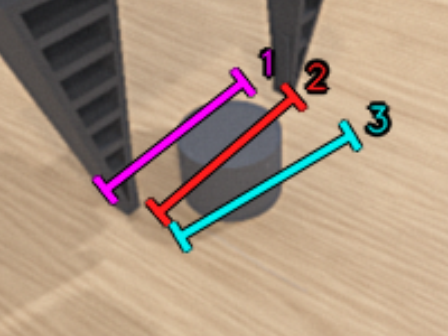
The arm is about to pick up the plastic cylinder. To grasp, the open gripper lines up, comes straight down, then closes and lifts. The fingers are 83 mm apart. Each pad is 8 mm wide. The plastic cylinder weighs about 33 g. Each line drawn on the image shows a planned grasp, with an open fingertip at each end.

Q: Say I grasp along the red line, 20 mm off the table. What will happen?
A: It's held firmly, and lifts cleanly.
